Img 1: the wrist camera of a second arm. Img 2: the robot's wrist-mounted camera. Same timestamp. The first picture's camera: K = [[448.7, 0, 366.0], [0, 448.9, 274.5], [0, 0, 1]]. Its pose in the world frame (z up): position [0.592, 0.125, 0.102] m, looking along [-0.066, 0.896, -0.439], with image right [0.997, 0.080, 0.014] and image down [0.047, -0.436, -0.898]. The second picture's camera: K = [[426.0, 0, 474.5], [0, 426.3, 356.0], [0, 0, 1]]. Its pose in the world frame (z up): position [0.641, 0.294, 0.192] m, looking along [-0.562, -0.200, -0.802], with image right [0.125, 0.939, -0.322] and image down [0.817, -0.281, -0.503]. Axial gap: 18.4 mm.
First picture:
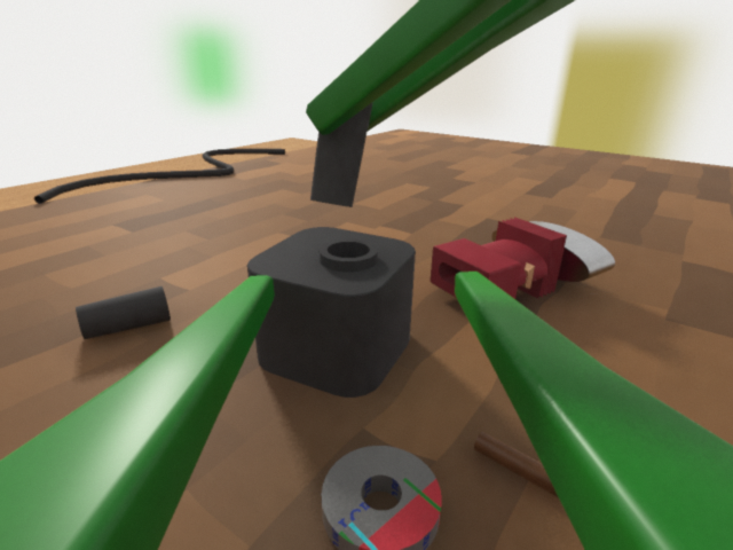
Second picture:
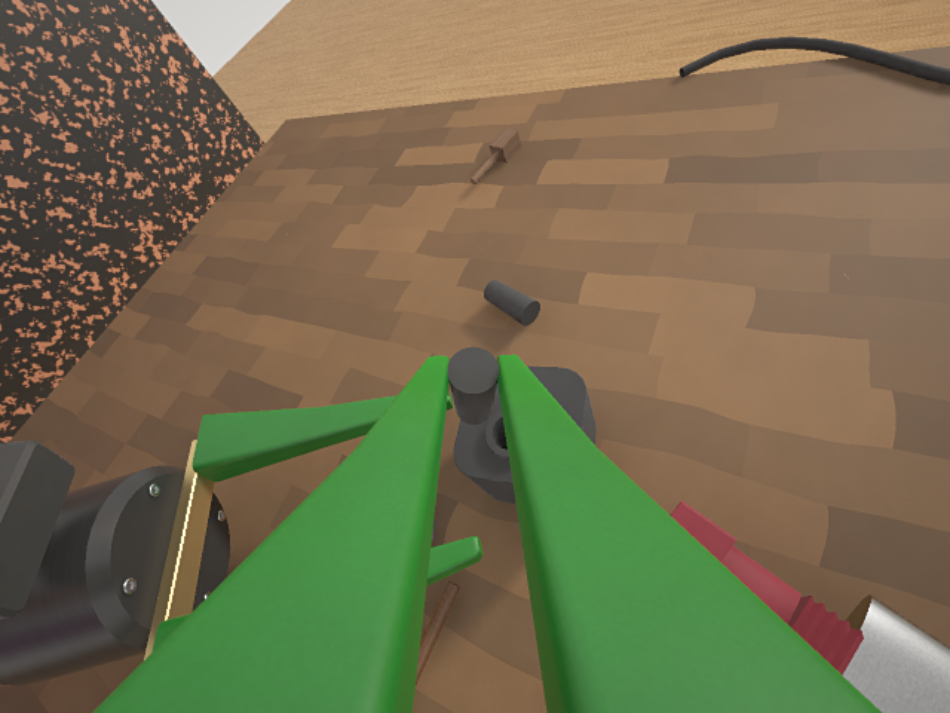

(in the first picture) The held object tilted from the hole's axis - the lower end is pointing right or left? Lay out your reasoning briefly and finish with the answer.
Lower end at (331, 203)
20 mm back along its center line: (341, 137)
If it were straight, that would be at (329, 136)
The difference has a component of 11.8 px right
At about 3.38 px/mm, that's 11.8 / 3.38 = 3.5 mm
Its tail end leans asin(3.5 / 20) = 10° that way, so its lower end points left
=> left
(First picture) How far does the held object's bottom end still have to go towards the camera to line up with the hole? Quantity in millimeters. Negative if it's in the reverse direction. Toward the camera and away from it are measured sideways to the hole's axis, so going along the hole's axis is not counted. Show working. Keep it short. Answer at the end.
The first picture: lower end at (331, 203), hole at (348, 249)
The second picture: lower end at (474, 406), hole at (510, 431)
Let g be the gap along the axis, d the offset away from the first picture's camera, and s the offset to the right in the first picture
s ≈ -5.4 mm
In the first picture it looks 14.1 mm out along the axis: 0.92 g + 0.39 d + 0.01 s = 14.1
In the second picture it looks -5.7 mm across the axis (right is positive): 0.97 d - 0.26 s = -5.7
Solving: g = 18.5 mm, d = -7.3 mm
=> -7.3
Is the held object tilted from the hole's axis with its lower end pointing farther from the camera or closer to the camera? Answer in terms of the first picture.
closer
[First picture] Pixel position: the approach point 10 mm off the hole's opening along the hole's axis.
(348, 221)
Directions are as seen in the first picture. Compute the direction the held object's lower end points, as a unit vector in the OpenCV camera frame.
[-0.17, 0.97, 0.16]
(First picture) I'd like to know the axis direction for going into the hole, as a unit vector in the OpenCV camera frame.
[-0.01, 0.90, 0.44]
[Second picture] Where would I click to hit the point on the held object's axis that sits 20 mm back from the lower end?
(473, 385)
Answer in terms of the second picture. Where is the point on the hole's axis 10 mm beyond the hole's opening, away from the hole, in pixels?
(503, 421)
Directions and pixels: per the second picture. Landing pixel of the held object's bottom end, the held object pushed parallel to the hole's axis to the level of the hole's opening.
(489, 426)
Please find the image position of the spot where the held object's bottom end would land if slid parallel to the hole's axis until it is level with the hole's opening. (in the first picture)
(332, 258)
